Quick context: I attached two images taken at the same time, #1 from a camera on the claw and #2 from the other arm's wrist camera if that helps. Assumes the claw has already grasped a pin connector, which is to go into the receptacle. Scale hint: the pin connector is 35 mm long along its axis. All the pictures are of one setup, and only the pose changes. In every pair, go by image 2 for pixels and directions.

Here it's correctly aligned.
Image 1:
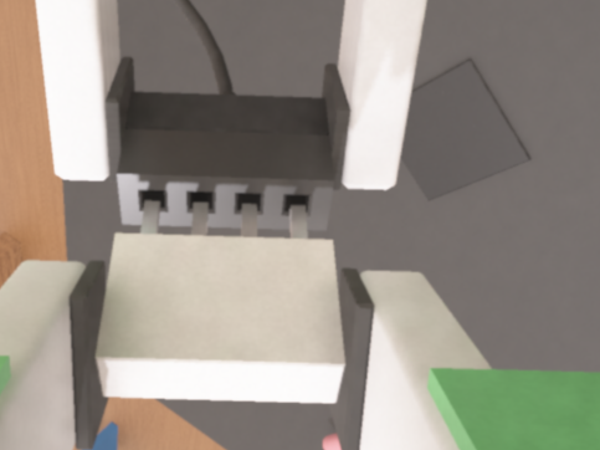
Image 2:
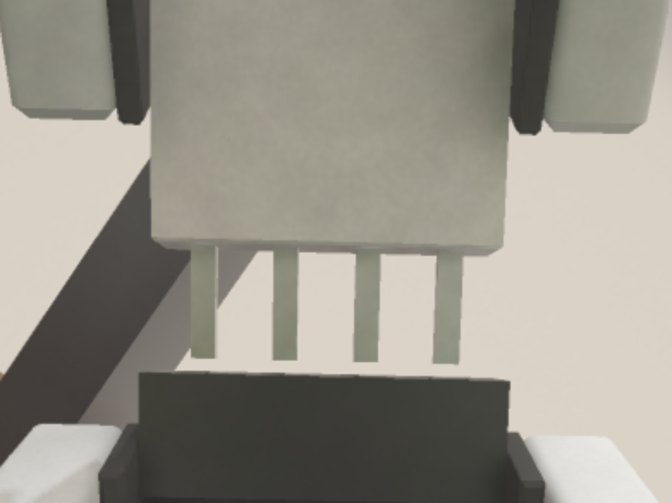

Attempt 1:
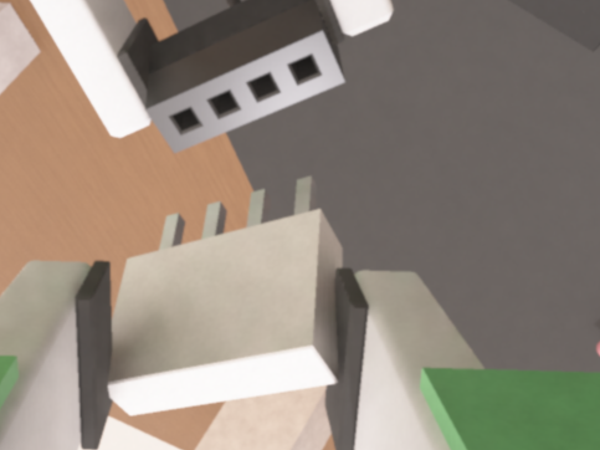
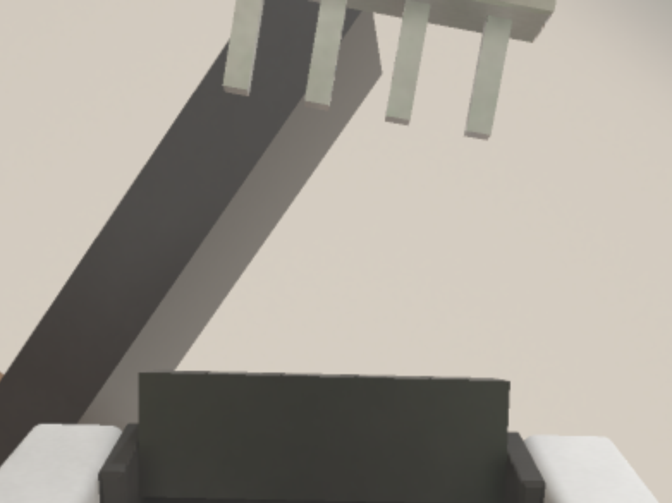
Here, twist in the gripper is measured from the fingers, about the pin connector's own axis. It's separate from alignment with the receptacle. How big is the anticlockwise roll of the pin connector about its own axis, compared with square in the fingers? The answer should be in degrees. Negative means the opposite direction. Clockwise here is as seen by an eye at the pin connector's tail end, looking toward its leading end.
28

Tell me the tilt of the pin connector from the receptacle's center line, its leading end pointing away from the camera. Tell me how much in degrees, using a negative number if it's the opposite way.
-1

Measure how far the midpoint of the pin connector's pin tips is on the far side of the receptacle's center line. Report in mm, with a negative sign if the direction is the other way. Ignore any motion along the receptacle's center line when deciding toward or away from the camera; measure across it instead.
2.3

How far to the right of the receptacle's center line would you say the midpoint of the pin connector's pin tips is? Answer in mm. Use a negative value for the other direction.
2.6

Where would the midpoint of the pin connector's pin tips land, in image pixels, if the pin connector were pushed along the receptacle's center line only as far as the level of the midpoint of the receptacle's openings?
(350, 375)

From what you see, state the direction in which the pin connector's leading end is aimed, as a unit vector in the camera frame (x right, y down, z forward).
[-0.17, 0.98, 0.13]

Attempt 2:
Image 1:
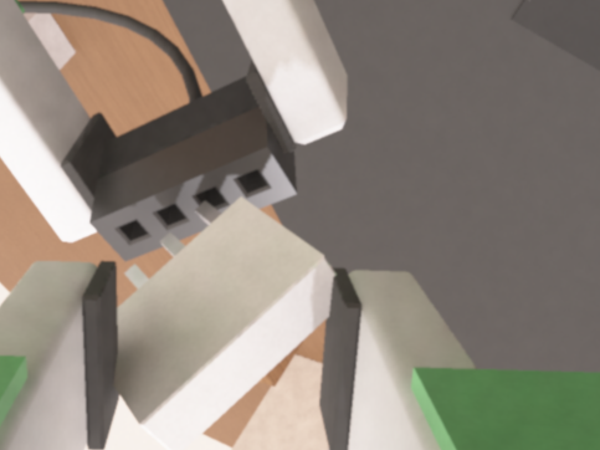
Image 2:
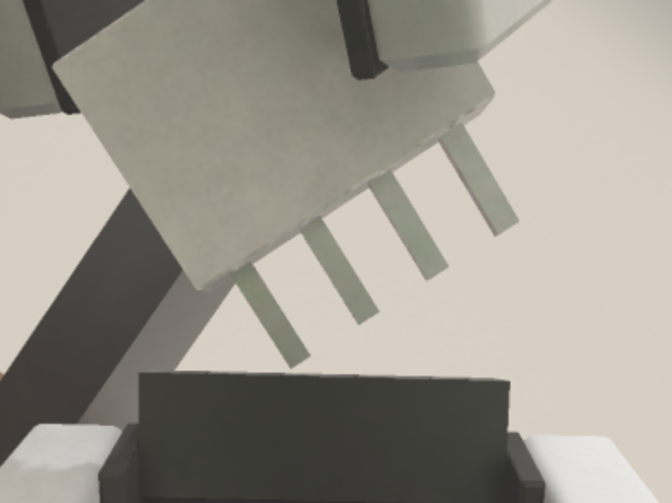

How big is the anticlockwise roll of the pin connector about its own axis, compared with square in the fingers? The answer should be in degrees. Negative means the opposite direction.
36

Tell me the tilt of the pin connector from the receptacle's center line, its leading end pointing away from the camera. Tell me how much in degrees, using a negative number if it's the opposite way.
3

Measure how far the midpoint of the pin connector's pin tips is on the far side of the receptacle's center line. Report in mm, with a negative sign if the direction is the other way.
0.6

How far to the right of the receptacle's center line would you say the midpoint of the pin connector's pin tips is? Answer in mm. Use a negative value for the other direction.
7.6

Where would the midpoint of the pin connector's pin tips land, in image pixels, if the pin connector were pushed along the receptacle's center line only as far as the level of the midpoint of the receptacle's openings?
(400, 376)

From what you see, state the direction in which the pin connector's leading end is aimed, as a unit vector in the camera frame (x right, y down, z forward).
[0.54, 0.83, 0.16]

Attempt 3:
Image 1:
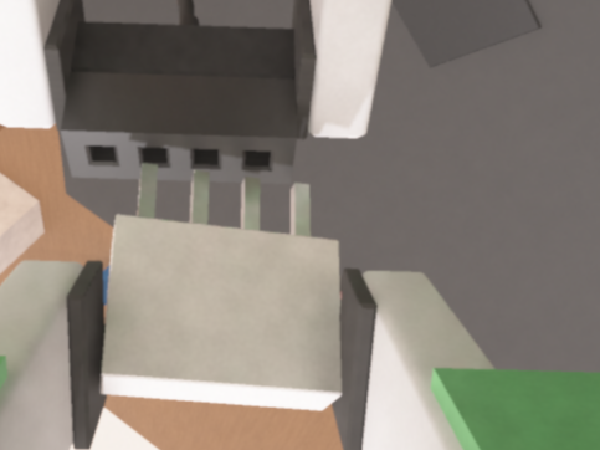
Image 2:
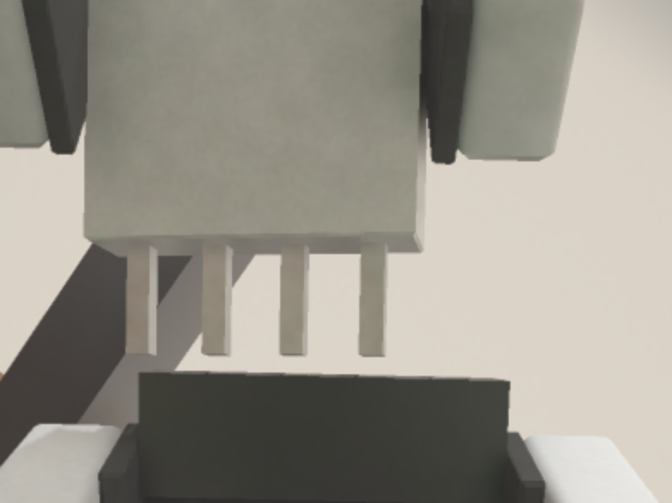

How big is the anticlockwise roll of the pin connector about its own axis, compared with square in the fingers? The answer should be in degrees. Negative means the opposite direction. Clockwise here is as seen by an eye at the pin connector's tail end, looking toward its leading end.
-10

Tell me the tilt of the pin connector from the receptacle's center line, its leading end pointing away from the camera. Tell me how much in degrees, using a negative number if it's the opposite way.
-6

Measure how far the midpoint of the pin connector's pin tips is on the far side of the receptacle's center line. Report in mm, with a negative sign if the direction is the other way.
2.4

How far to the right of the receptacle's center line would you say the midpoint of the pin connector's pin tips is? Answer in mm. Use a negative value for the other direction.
-7.1

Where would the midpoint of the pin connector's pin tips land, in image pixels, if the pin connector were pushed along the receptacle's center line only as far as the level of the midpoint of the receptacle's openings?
(254, 372)

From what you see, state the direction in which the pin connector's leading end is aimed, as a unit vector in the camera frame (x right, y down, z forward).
[-0.02, 1.00, 0.05]

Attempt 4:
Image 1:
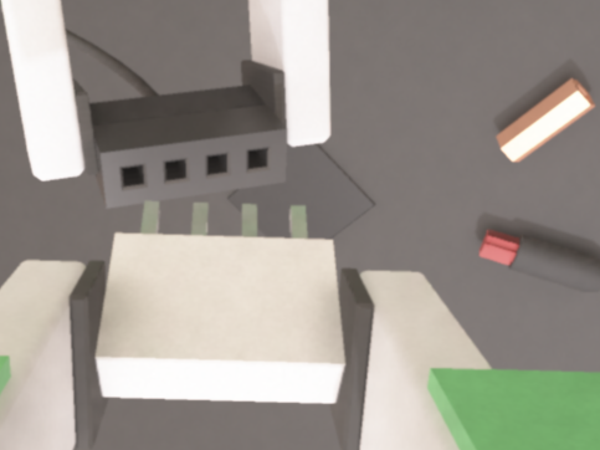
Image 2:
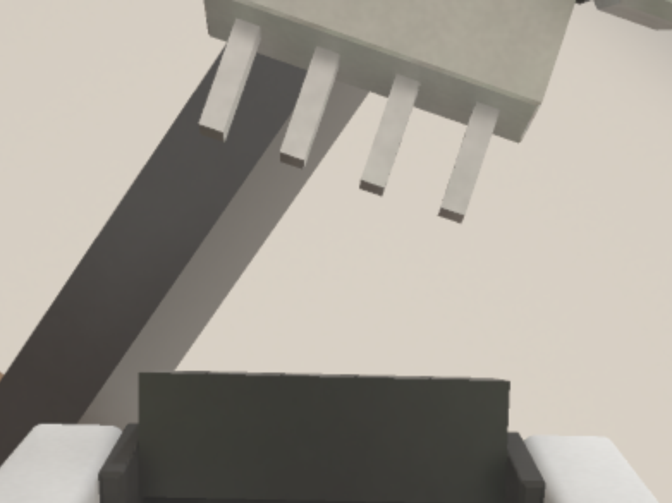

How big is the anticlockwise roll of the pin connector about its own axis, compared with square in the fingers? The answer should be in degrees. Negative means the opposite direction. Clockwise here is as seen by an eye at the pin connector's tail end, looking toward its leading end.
0

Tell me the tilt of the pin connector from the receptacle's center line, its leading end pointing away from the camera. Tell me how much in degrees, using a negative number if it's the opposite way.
-13

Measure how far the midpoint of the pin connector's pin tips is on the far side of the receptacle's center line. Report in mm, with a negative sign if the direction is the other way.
-1.9

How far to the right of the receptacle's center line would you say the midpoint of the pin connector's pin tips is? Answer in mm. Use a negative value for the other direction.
0.3

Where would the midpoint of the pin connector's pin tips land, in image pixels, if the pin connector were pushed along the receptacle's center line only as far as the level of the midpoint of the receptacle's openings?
(327, 375)

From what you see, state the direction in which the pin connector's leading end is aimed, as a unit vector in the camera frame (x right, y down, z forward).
[-0.32, 0.95, -0.07]
